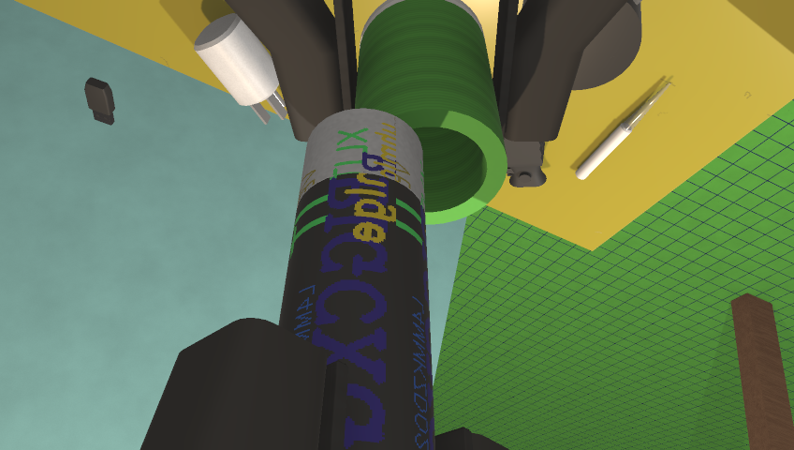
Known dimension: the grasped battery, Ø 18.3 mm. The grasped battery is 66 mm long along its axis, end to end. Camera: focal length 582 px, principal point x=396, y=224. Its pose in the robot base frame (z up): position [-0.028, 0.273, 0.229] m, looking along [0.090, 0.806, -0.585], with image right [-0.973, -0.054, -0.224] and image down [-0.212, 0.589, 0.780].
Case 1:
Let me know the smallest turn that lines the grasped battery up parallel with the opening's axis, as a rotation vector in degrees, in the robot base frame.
[0, 0, 0]
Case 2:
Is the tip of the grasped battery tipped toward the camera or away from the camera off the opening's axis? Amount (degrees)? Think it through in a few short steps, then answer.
Tip at x=364, y=153
30 mm back along its center line: x=355, y=315
If it were straight, that would be at x=355, y=315
The difference has a component of 0.0 px toward the camera
At about 4.45 px/mm, that's 0.0 / 4.45 = 0.0 mm
Its back end leans asin(0.0 / 30) = 0° that way
=> 0°
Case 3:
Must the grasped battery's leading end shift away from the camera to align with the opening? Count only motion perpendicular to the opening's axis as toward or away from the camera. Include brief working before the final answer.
Tip at x=364, y=153, opening at x=428, y=172
Gap along the axis ≈ 0.1 mm
Pushed straight in, it lands at x=364, y=153
Its miss has a component of 19.6 px toward the camera
Scale that way ≈ 4.62 px/mm
Offset = 19.6 / 4.62 = 4.2 mm
=> Yes
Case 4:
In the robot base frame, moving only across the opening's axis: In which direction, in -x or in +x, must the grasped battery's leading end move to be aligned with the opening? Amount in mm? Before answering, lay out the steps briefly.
Move right ≈ 10.2 mm, along [-0.97, -0.05, -0.22]
Move away from the camera ≈ 4.2 mm, along [-0.07, 0.99, 0.08]
x: 10.2 × -0.97 + 4.2 × -0.07 = -10.2 mm
=> -x, 10.2 mm
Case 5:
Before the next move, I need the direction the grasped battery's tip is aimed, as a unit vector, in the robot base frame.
[0.22, 0.09, -0.97]
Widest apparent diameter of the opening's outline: 117 px
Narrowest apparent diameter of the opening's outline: 85 px
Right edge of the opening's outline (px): x=486, y=172
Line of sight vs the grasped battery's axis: 42°
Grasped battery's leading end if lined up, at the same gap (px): x=428, y=173
